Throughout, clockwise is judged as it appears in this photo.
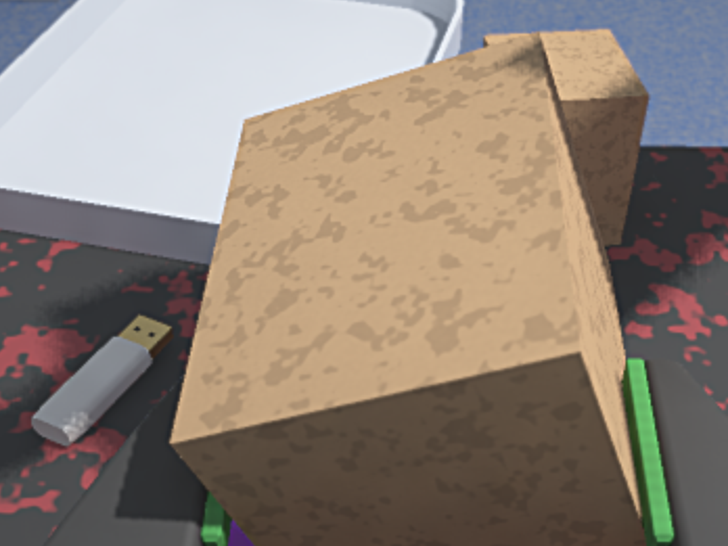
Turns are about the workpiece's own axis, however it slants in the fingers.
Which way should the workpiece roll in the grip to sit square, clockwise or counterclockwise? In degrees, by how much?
clockwise, 19°
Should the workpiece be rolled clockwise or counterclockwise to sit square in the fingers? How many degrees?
clockwise, 19°
